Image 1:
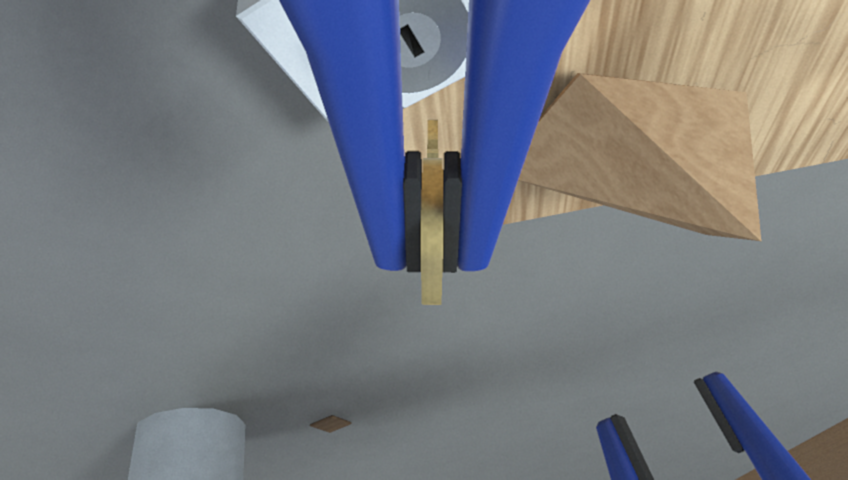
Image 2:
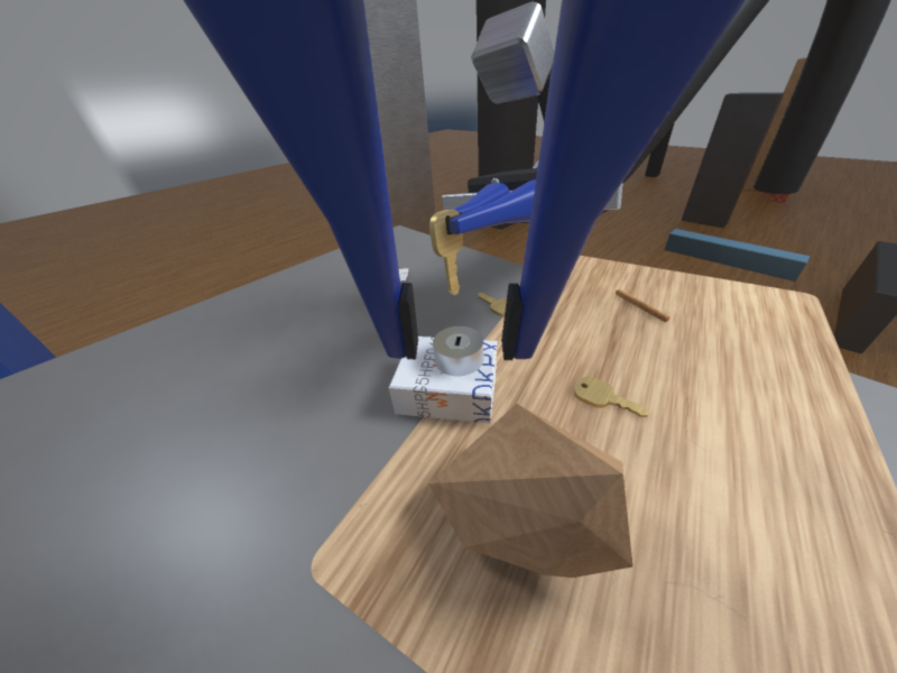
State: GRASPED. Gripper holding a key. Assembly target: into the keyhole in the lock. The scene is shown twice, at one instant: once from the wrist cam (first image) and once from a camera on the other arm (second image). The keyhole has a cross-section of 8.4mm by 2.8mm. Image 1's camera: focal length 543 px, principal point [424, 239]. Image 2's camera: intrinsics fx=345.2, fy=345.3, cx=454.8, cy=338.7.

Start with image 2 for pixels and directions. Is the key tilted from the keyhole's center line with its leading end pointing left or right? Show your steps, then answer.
Leading end at [455, 293]
30 mm back along its center line: [447, 232]
If it were straight, that would be at [451, 235]
The difference has a component of 4.2 px left
At about 2.2 px/mm, that's 4.2 / 2.2 = 1.9 mm
Its rear end leans asin(1.9 / 30) = 4° that way, so its leading end points right
So: right

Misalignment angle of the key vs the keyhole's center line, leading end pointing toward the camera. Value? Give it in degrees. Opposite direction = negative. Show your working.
If it were straight, the key would be seen about 59° from end-on
It's seen about 70° from end-on
Its rear end leans 70 - 59 = 11° away from the camera, so its leading end points toward the camera
So: 11

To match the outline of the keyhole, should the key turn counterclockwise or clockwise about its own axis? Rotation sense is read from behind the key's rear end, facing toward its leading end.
counterclockwise
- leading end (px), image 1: [432, 124]
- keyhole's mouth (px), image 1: [411, 41]
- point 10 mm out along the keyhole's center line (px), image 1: [417, 66]
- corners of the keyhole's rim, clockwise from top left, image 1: [397, 29], [407, 23], [424, 52], [414, 57]
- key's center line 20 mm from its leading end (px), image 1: [432, 191]
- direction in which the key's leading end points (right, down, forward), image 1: [0.01, -0.71, 0.71]
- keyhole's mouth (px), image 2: [458, 341]
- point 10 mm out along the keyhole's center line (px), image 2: [457, 326]
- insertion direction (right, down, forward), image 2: [0.06, 0.78, 0.62]
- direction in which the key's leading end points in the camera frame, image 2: [0.12, 0.88, 0.46]
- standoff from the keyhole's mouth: 30.2 mm
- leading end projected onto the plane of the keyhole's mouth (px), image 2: [458, 340]
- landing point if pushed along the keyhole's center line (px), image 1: [411, 40]

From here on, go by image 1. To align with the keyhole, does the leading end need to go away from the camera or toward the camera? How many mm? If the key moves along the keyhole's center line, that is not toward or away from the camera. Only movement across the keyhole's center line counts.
0.2 mm away

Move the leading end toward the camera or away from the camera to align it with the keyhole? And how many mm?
0.2 mm away
